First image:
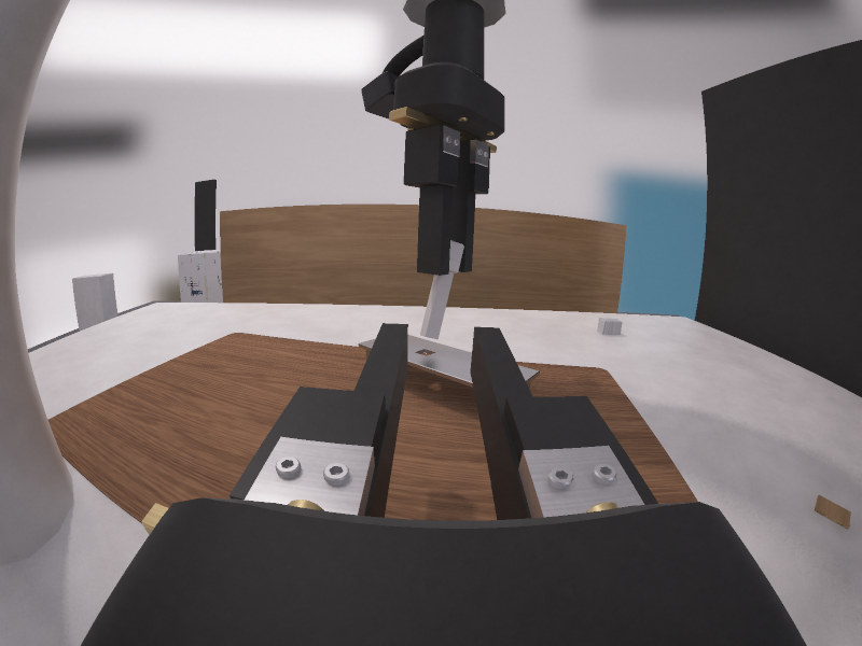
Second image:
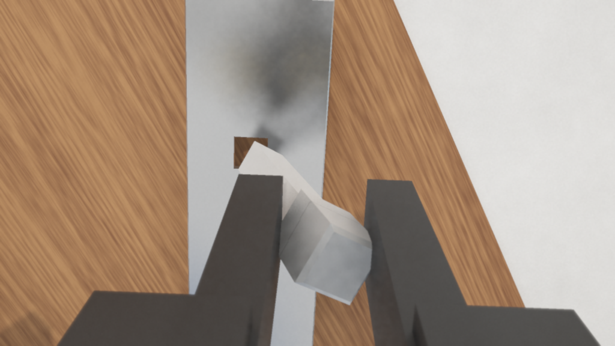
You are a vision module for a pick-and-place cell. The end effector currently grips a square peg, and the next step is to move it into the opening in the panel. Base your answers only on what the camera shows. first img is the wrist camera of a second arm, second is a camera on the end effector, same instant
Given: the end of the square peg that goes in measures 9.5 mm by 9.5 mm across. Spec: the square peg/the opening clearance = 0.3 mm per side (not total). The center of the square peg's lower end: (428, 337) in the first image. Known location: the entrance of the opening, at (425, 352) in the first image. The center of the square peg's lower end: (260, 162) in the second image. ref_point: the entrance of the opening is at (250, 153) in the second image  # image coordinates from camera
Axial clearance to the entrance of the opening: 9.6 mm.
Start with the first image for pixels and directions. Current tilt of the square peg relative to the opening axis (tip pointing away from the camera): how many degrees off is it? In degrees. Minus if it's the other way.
-14

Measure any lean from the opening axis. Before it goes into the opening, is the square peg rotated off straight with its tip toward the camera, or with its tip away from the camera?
It's rotated with its tip toward the camera.

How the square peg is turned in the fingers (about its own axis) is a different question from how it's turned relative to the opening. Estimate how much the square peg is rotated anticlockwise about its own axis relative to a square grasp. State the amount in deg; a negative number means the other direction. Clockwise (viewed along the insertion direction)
-30

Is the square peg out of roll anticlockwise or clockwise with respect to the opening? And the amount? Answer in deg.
29° clockwise

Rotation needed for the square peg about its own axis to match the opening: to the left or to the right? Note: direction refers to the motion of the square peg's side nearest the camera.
Right

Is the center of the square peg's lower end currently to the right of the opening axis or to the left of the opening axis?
Right

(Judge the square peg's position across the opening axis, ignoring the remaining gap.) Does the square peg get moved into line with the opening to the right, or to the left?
left

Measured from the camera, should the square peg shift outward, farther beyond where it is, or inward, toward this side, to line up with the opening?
Inward

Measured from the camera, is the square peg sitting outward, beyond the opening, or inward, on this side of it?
Outward

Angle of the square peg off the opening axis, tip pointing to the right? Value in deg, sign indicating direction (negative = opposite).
-11

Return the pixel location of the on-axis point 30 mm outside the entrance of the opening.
(426, 308)

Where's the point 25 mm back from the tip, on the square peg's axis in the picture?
(437, 300)

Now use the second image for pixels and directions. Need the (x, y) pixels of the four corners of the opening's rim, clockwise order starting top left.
(233, 136), (267, 138), (266, 170), (233, 168)

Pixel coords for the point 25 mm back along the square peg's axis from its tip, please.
(284, 192)

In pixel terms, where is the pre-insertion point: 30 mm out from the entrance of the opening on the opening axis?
(239, 187)

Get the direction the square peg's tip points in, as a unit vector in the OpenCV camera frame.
[-0.31, -0.32, 0.90]

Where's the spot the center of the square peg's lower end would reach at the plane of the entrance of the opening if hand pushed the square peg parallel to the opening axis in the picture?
(262, 152)

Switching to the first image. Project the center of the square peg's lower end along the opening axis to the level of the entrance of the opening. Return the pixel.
(428, 351)

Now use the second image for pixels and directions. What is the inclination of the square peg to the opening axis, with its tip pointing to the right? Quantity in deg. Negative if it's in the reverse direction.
-17
